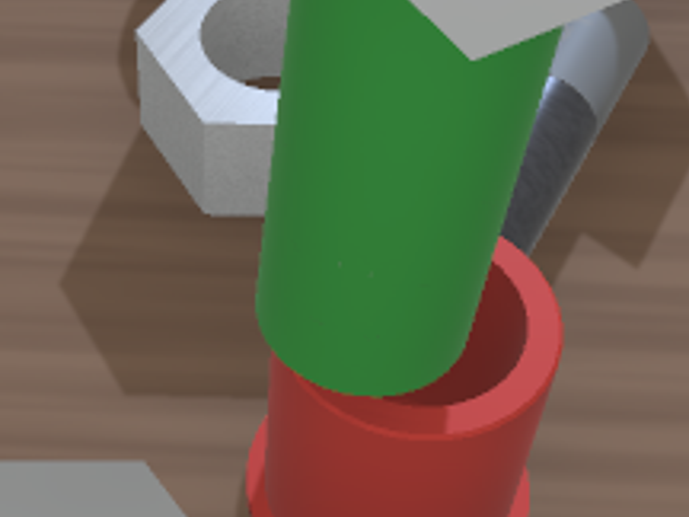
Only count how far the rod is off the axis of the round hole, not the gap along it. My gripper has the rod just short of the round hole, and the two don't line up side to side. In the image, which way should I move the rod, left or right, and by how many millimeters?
Right, 5.1 mm
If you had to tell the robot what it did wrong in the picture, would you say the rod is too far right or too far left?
I'd say it's too far left.
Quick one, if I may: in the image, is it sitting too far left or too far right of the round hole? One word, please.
left
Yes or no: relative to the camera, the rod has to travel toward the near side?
No
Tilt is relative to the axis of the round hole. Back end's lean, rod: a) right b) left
a
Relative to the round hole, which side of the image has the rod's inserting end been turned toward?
Left
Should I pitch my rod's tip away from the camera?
Yes.
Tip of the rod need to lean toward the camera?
No
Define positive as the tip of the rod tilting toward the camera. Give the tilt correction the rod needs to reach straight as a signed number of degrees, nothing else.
-2
